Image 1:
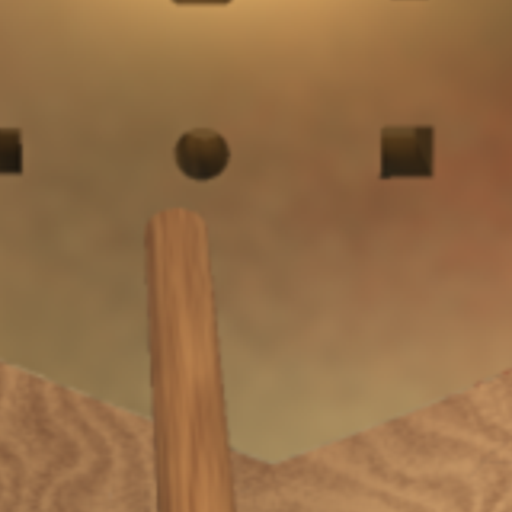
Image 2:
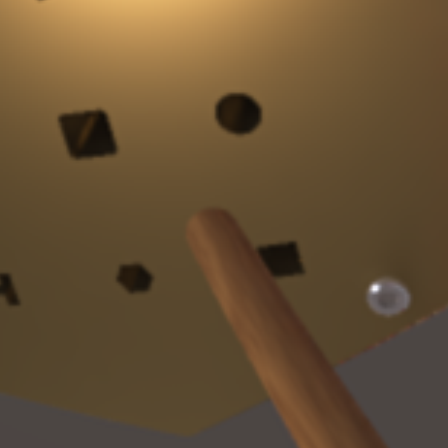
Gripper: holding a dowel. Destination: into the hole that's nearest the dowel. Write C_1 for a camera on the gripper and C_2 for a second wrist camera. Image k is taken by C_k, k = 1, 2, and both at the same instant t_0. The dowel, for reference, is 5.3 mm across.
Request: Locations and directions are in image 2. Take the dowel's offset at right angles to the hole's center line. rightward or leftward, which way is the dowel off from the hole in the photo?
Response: rightward
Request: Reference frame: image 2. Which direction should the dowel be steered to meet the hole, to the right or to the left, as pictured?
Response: It should be steered to the left.
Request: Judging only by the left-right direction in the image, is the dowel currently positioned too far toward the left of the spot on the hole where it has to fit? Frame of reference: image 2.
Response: No
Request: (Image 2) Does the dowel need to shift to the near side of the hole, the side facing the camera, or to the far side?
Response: near
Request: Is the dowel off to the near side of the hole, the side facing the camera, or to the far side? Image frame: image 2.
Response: far
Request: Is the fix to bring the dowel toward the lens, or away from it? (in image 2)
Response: Toward the lens, 1.6 mm.
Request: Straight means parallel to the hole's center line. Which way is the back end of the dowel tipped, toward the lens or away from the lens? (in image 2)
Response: Toward the lens
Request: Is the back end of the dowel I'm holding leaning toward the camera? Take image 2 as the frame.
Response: Yes.
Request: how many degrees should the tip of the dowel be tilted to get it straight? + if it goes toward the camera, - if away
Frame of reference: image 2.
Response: +14°
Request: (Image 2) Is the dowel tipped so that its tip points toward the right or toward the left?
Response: Its tip points toward the left.
